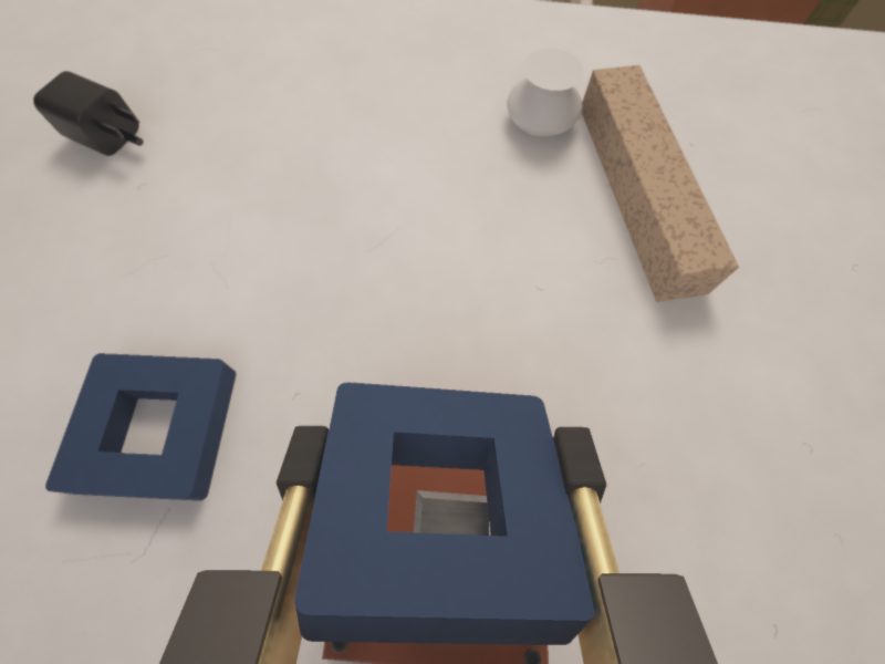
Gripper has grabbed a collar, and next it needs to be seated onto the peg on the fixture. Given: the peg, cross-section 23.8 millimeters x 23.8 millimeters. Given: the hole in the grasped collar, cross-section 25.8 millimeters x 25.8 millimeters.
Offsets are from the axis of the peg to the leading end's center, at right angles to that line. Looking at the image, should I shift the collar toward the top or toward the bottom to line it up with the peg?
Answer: Shift it toward the bottom of the image.
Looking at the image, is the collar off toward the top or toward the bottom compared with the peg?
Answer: It's off toward the top of the image.
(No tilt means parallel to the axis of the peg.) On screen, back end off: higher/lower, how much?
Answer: Higher, 26.4°
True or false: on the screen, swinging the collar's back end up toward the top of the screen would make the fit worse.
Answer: True
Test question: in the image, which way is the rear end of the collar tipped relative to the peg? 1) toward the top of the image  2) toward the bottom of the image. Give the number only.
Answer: 1
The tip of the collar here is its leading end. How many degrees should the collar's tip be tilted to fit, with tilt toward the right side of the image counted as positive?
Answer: 7.1°
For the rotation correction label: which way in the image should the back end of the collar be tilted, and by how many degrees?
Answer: Left, 7.1°
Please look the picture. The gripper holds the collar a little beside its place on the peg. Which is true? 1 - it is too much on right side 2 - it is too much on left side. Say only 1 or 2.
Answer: 2
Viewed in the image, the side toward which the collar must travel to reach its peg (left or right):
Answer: Right
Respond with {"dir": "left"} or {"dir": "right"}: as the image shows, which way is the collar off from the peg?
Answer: {"dir": "left"}
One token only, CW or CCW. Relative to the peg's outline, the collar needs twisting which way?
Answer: CW
